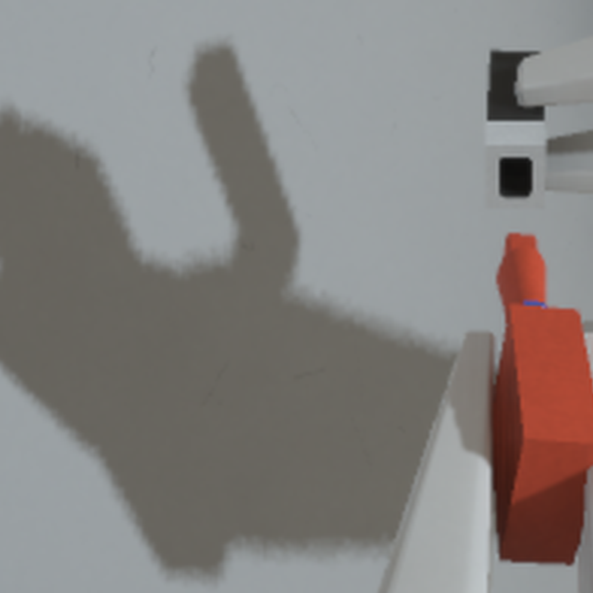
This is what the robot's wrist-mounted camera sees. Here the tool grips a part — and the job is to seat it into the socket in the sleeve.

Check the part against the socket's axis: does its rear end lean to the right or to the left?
Right
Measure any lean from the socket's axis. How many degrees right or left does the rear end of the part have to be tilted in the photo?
4° left.
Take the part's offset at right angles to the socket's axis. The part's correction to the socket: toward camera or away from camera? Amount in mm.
Toward camera, 2 mm.
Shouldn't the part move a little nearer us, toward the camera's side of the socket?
Yes
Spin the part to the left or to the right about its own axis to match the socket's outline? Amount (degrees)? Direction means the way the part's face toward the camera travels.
8° left
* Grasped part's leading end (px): (518, 251)
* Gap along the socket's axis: 11 mm
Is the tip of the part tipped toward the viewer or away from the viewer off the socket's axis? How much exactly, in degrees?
3° away
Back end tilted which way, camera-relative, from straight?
Toward the camera.
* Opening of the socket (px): (515, 177)
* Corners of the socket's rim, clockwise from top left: (499, 157), (531, 157), (530, 196), (499, 196)
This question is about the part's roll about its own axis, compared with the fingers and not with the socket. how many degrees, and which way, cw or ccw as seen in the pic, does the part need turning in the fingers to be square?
8° ccw
